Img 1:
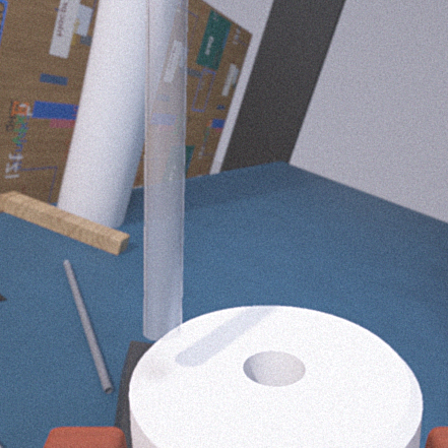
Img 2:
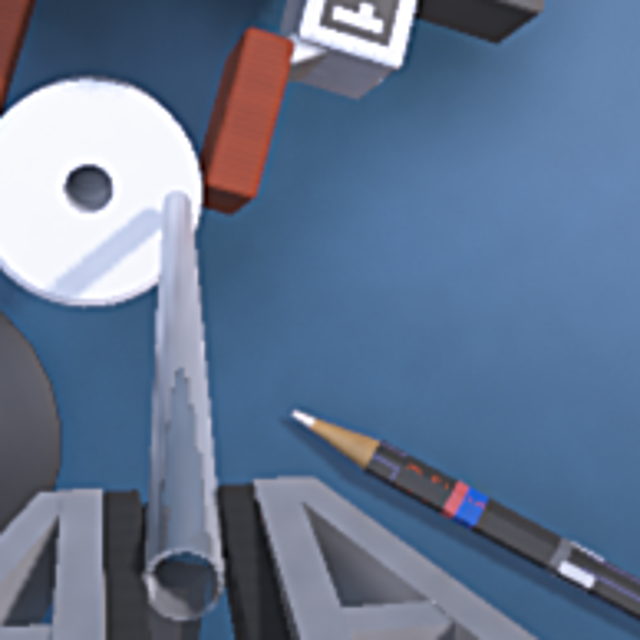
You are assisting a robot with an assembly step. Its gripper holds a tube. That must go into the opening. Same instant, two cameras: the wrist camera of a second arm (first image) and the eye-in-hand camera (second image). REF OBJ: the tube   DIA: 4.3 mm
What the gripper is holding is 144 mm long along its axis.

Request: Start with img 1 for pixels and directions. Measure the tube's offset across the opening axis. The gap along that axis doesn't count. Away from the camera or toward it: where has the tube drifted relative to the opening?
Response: Toward it
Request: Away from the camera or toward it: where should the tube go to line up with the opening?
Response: Away from it
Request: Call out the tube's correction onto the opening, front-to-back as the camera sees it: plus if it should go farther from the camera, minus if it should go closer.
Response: +1 mm
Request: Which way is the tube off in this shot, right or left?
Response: It's off to the left.
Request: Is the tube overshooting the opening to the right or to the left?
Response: left
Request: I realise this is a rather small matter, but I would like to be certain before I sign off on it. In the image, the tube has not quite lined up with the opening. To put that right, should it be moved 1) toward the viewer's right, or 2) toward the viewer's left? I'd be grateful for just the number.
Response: 1
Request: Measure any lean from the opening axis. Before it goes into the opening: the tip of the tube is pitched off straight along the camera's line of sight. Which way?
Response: Toward the lens
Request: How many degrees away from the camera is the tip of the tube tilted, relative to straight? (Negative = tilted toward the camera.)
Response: -3°
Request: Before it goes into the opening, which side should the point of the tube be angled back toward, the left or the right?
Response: It should be angled back toward the right.
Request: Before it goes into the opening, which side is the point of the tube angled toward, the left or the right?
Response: It's angled toward the left.
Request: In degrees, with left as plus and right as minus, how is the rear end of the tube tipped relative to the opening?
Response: -2°
